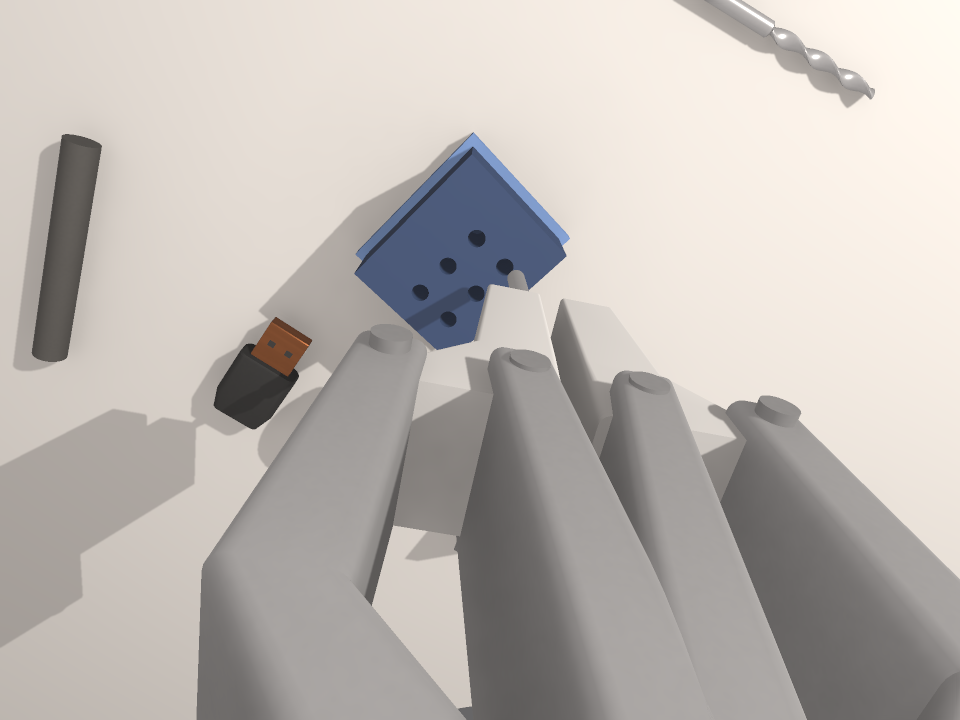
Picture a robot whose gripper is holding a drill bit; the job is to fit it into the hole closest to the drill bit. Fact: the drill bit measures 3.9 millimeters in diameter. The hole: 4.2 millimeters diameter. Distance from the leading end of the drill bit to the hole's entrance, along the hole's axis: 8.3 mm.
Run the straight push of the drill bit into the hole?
Not yet. Shift the drill bit 0.0022 m left. Then slide it straight in.
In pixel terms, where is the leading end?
(515, 277)
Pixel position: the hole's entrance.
(504, 267)
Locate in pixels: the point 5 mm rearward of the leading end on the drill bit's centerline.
(517, 284)
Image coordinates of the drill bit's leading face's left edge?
(507, 279)
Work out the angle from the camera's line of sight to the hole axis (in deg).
16
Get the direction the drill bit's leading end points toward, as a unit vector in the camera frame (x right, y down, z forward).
[-0.03, -0.41, 0.91]
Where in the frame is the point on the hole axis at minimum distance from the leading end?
(505, 277)
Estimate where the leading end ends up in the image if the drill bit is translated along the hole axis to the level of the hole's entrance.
(514, 267)
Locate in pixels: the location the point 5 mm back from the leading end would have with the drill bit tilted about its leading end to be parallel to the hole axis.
(516, 284)
